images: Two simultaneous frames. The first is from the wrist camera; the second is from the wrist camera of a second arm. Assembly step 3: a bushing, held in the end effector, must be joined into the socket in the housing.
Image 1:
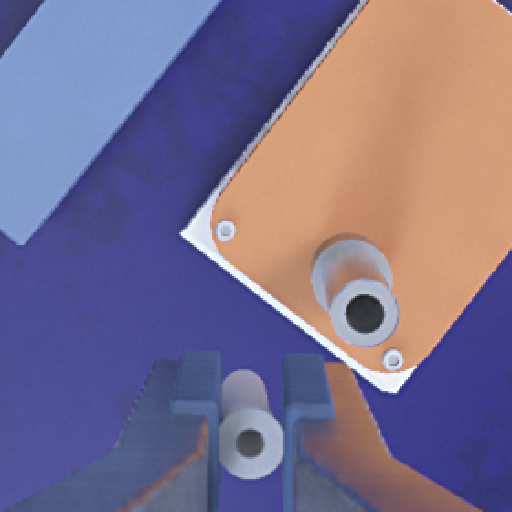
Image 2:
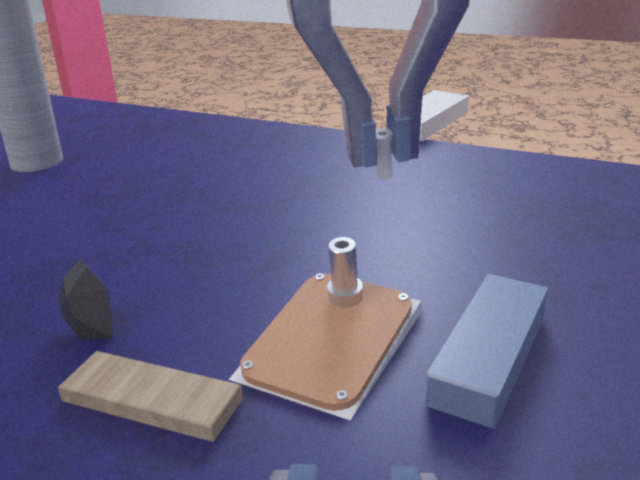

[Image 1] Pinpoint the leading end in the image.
(243, 392)
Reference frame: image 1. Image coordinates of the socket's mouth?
(364, 313)
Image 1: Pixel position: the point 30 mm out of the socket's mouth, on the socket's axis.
(386, 372)
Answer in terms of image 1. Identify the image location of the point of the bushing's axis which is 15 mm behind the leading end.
(248, 427)
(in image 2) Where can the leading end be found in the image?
(385, 175)
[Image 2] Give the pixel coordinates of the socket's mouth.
(341, 244)
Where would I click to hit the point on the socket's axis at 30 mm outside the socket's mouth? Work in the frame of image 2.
(337, 187)
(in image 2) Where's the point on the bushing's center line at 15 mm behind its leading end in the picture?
(382, 145)
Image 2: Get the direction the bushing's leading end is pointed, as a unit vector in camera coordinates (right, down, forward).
[0.12, 0.80, 0.59]
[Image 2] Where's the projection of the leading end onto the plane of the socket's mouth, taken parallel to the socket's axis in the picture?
(386, 233)
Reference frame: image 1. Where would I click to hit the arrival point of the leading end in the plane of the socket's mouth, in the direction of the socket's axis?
(244, 330)
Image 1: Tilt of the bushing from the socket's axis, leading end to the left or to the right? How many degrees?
left, 3.6°
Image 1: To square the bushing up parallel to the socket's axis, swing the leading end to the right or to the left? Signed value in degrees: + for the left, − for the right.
-3.6
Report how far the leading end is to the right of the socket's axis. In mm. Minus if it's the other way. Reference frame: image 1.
-22.4
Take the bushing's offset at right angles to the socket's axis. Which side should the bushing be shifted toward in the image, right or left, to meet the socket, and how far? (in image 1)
Right, 22.4 mm
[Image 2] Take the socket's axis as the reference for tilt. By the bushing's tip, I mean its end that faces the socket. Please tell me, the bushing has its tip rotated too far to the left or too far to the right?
Too far to the right.
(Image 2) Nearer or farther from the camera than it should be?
farther
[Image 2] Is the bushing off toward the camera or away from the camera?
away from the camera
